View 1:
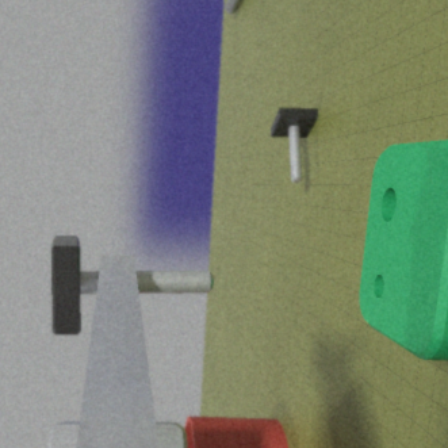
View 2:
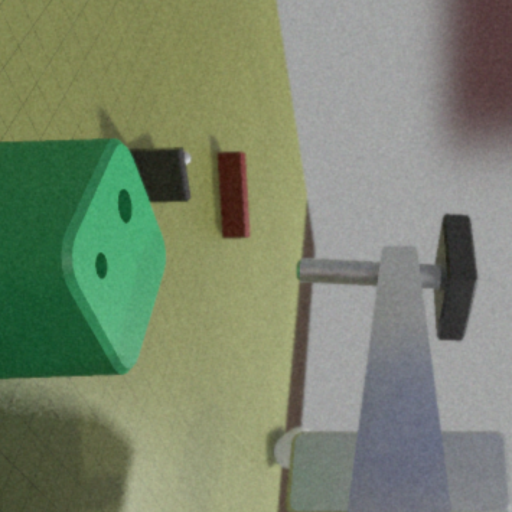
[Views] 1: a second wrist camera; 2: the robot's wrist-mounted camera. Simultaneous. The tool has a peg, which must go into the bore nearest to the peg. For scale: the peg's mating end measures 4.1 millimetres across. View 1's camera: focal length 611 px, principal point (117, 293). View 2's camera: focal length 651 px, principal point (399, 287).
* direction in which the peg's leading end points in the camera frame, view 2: [-1.00, -0.05, -0.06]
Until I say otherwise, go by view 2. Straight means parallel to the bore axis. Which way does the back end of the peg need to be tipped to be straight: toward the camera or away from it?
The back end needs to be tipped toward the camera.
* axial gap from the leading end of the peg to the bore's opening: 31 mm
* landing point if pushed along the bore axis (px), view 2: (107, 276)
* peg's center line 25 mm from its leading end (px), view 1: (73, 282)
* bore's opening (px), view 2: (101, 265)
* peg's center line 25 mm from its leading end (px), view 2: (446, 277)
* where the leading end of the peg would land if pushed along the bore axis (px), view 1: (385, 287)
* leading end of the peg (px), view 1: (211, 281)
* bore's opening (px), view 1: (379, 286)
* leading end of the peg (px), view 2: (296, 269)
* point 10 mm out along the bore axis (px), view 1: (324, 284)
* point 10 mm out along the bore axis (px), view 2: (163, 263)
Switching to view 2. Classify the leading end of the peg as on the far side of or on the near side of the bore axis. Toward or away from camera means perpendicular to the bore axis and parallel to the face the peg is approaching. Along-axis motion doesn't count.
far side
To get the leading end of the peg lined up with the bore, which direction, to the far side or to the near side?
near side
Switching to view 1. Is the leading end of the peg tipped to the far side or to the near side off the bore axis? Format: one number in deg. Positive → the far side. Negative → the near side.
5
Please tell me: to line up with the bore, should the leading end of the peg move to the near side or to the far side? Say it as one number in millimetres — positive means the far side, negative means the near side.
3
